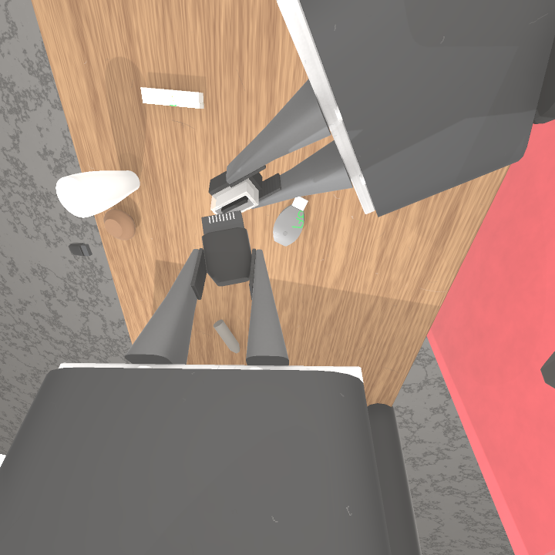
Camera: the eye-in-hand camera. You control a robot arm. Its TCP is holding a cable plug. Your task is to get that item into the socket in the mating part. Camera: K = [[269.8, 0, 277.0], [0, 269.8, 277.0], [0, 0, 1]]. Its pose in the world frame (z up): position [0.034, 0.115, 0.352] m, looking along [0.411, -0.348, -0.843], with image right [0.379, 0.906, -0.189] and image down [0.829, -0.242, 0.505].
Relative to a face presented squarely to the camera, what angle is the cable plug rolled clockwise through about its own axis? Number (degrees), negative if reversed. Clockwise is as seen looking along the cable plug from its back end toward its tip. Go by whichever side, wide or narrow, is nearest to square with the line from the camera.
-6

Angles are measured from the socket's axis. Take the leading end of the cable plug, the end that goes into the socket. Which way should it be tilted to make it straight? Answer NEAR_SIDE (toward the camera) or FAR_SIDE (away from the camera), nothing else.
FAR_SIDE

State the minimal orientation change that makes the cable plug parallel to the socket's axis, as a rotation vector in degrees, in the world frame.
[1, -20, -1]

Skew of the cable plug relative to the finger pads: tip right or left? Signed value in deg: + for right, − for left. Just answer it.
-12

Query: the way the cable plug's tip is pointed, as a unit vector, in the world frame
[-0.77, -0.03, -0.64]

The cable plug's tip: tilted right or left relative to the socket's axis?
Left

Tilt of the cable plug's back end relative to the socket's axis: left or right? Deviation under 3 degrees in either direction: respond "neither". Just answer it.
Right

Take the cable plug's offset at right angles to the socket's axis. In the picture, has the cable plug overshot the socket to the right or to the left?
It has overshot to the left.

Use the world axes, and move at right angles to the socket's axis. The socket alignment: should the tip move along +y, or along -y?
+y

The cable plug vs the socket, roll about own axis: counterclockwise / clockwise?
Clockwise
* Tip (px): [222, 216]
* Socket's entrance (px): [234, 207]
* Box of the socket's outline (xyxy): [214, 195, 254, 219]
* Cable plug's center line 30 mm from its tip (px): [231, 274]
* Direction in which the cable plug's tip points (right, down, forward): [-0.20, -0.95, 0.23]
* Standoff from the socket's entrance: 6.1 mm
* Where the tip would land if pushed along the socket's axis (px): [223, 207]
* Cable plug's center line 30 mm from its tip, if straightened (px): [217, 267]
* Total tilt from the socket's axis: 20 degrees
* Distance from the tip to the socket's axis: 5.6 mm
